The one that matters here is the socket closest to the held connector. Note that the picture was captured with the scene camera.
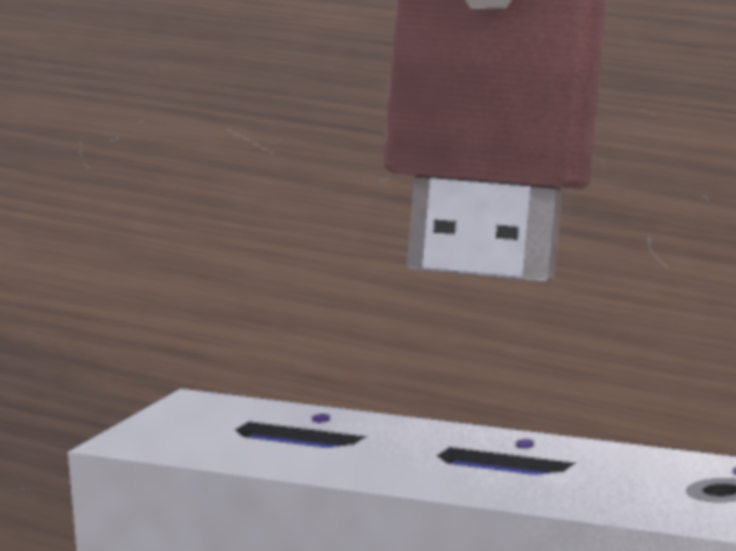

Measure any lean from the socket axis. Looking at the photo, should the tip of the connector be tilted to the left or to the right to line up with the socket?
To the right.
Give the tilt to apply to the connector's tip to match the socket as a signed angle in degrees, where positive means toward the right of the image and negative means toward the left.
+8°
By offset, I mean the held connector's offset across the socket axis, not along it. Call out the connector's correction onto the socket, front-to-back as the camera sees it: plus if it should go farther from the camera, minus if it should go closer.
+6.5 mm
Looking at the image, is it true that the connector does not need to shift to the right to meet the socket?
No
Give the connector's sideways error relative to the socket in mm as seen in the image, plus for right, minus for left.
-1.4 mm
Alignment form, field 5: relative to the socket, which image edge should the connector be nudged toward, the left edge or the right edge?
Right edge
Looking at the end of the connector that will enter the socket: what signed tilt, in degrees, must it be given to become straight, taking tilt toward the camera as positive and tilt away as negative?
-15°
